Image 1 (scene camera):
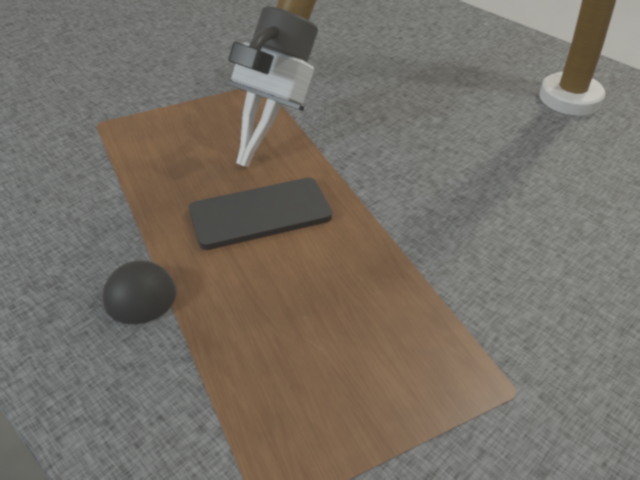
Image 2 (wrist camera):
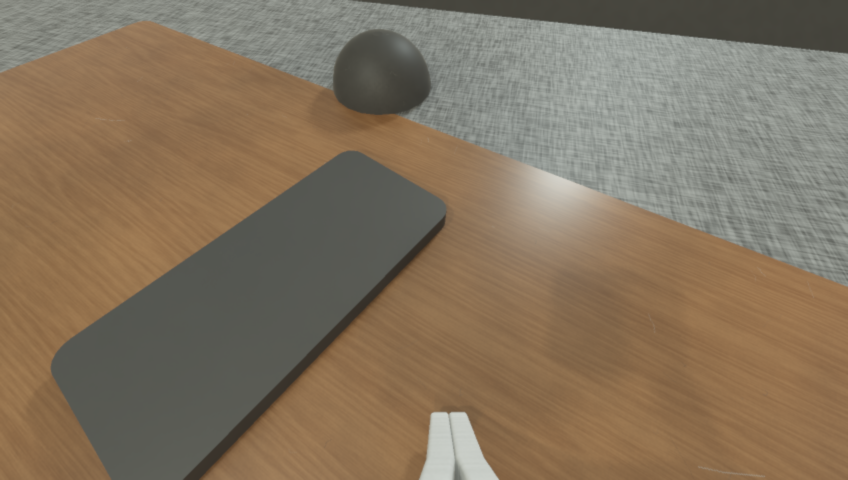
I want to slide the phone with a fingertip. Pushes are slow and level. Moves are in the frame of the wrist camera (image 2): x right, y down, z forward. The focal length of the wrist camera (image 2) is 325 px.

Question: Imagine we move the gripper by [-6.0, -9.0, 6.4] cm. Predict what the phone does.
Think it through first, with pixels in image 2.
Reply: The push goes from [448, 429] to [329, 195].
In image 2, it goes mostly up.
The center of mass is at [284, 275].
The push's line passes right of the center of mass.
Pushing up, right of the center of mass, turns it counterclockwise.
Answer: It slides, and turns counterclockwise by about 40° (seen from above).

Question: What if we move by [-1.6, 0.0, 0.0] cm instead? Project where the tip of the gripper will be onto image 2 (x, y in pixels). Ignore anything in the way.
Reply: [402, 429]
